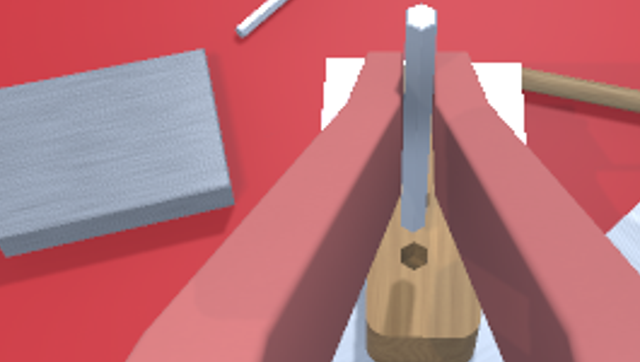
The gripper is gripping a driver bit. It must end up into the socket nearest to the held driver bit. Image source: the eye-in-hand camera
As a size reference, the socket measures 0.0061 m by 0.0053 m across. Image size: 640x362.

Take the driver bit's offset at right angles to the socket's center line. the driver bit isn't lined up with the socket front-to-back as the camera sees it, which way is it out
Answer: back, away from the camera
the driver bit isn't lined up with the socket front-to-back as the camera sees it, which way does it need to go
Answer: forward, toward the camera
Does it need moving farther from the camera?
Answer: No.
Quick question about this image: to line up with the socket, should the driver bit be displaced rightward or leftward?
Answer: It should be displaced rightward.
